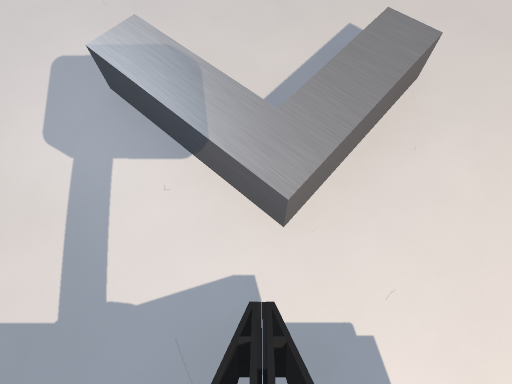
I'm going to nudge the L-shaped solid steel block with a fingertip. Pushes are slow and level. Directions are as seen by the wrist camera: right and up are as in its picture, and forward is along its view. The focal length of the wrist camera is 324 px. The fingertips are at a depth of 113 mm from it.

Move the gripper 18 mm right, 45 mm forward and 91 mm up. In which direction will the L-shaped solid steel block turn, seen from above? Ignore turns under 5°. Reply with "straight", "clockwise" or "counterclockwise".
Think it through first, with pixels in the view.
The push goes from (261, 313) to (296, 91).
In the view, it goes mostly up.
The center of mass is at (267, 103).
The push's line passes right of the center of mass.
Pushing up, right of the center of mass, turns it counterclockwise.
Answer: counterclockwise
